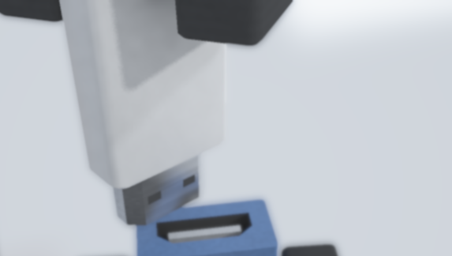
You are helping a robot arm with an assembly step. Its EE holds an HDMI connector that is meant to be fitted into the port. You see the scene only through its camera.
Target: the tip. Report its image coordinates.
[164, 205]

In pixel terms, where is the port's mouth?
[204, 228]

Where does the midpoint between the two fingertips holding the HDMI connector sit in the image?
[146, 8]

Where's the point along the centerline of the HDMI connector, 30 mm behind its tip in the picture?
[148, 4]

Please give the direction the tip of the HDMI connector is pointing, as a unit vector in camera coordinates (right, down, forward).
[0.00, 0.81, 0.59]

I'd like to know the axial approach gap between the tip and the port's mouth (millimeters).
4.1 mm

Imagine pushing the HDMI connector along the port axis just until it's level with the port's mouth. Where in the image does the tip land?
[167, 226]

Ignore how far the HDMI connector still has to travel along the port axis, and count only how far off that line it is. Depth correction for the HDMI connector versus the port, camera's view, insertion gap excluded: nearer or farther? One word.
nearer

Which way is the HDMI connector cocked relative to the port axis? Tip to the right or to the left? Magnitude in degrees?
Left, 2°

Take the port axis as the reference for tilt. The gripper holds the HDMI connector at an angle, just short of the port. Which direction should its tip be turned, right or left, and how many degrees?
Right, 2 degrees

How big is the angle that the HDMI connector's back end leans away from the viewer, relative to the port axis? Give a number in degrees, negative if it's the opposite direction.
1

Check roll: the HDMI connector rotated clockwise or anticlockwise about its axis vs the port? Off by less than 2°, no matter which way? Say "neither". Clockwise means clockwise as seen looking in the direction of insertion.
Anticlockwise

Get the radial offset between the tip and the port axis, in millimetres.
5.8 mm
